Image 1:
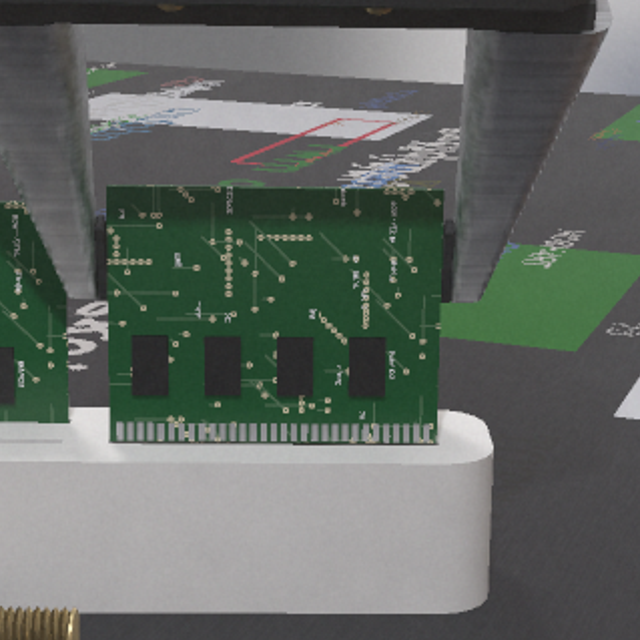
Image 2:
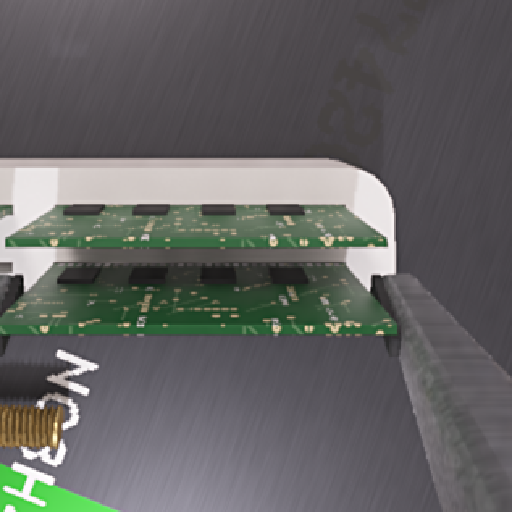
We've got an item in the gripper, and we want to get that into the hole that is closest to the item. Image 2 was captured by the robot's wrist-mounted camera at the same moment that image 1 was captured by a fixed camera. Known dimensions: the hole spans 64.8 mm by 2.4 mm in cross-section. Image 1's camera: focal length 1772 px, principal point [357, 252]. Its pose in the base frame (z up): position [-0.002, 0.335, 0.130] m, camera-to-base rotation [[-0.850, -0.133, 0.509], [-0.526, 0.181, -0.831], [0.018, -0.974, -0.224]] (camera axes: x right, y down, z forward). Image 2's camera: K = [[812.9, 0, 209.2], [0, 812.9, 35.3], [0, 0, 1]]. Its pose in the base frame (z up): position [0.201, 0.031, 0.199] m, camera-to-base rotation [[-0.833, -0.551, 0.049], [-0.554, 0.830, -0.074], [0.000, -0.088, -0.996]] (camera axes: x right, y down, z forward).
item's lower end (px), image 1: [273, 441]
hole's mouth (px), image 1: [274, 442]
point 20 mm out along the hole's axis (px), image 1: [274, 344]
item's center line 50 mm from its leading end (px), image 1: [275, 191]
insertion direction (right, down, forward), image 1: [-0.02, 0.97, 0.22]
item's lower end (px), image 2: [199, 266]
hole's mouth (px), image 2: [199, 267]
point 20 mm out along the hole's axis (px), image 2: [198, 286]
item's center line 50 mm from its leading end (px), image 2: [195, 328]
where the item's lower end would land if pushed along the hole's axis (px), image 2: [199, 266]
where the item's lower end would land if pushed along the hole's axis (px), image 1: [273, 442]
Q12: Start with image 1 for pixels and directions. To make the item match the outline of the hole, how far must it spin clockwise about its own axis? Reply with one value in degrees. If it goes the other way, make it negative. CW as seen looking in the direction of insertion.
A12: 0
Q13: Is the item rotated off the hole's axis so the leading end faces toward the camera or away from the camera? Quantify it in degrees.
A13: 0°
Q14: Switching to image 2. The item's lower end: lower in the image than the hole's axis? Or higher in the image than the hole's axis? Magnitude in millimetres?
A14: higher, 0.2 mm
